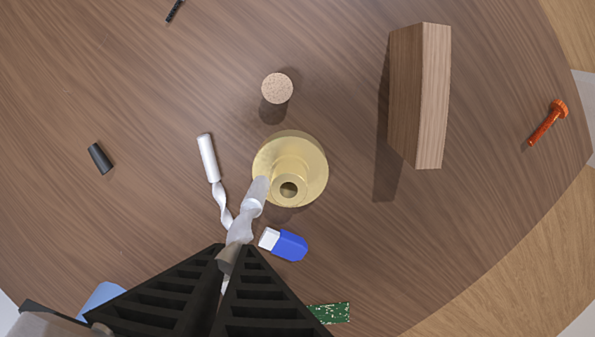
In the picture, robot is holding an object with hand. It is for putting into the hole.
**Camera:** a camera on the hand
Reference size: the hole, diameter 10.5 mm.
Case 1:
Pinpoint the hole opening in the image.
(288,190)

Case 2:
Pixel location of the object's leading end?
(261,182)

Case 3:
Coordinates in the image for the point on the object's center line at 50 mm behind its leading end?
(244,224)

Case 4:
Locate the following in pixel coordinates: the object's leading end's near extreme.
(262,176)

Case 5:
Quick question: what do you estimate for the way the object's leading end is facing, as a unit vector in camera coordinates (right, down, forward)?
[0.01, -0.28, 0.96]

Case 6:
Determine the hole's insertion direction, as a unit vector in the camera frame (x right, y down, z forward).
[0.00, -0.37, 0.93]

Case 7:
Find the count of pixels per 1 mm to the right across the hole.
1.8

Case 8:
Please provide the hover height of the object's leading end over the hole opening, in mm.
2 mm

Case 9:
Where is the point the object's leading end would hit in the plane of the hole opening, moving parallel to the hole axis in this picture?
(262,181)

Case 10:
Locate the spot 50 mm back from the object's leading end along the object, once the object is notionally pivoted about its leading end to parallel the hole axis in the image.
(246,235)

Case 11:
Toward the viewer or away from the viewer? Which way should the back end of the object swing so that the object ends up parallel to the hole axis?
away

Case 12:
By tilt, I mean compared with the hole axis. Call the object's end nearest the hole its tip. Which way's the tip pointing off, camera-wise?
Away from the camera.

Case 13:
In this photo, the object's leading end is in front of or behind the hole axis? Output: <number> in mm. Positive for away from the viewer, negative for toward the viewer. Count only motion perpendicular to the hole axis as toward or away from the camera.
-3

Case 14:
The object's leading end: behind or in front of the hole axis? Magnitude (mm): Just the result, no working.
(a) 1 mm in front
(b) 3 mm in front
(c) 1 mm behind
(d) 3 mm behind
b

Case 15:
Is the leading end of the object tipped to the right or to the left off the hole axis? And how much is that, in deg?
right, 2°
